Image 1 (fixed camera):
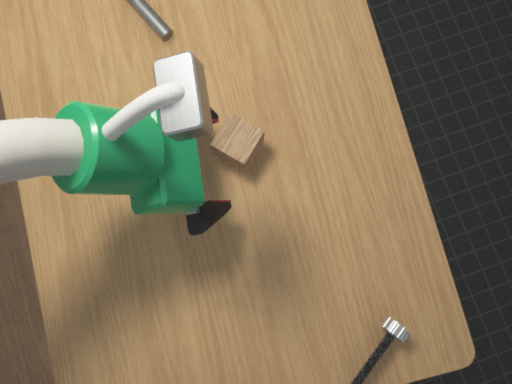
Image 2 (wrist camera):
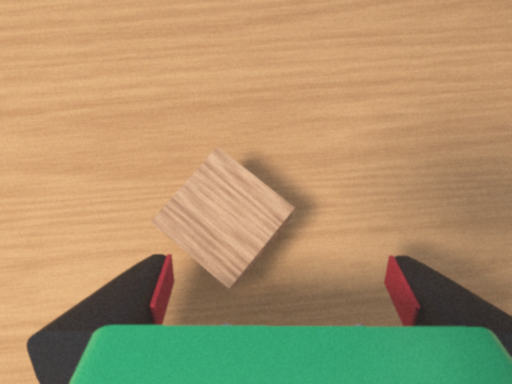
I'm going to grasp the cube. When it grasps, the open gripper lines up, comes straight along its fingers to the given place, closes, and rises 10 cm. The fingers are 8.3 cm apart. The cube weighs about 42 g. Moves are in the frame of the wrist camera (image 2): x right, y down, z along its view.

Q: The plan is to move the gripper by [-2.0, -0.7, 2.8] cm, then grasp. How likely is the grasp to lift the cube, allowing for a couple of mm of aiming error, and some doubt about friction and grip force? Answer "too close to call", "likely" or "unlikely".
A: unlikely

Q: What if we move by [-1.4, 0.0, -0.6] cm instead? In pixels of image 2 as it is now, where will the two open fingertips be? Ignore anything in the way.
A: [133, 270] and [354, 272]

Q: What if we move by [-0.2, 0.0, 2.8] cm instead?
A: [181, 256] and [362, 257]
